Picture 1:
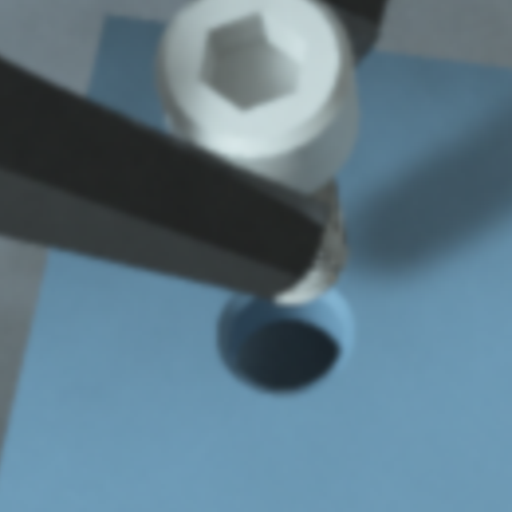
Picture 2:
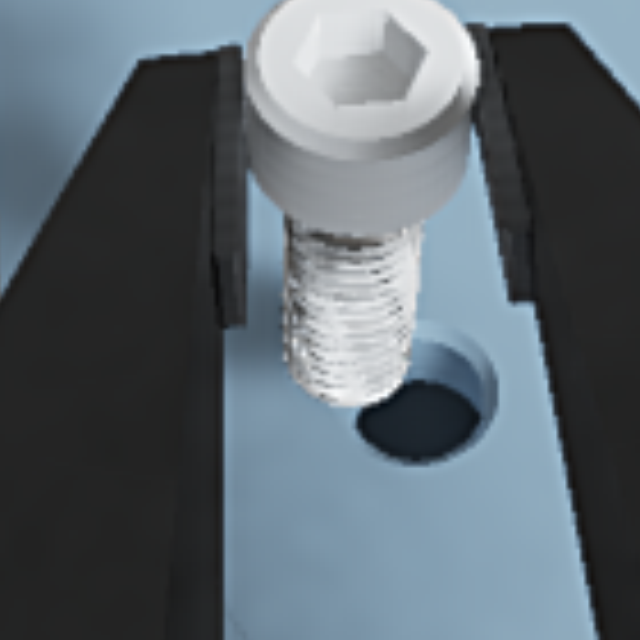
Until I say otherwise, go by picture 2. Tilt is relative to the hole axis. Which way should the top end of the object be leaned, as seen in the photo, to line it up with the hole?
Left
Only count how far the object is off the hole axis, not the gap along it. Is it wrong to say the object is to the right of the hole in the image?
Yes
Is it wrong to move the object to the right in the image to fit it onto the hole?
No
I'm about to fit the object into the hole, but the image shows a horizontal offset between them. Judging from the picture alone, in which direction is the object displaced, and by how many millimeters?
Left, 4 mm.
